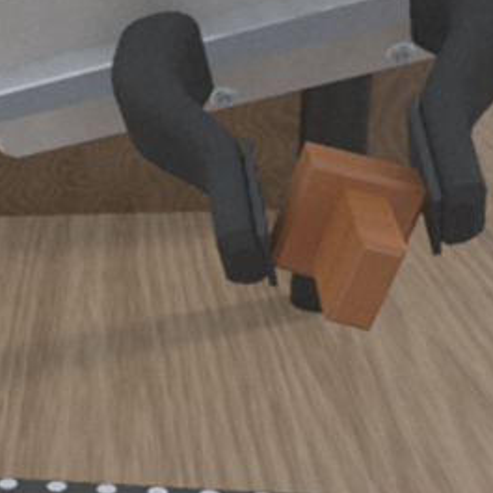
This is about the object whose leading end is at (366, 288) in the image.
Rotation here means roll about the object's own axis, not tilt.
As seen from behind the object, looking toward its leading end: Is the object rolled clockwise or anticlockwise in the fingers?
anticlockwise
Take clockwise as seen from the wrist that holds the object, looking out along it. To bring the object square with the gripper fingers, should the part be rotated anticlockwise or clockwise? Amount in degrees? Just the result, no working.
clockwise, 29°
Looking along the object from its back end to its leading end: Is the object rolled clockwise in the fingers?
no
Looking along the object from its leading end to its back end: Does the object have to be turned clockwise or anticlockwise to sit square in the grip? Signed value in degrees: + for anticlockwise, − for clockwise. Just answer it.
29
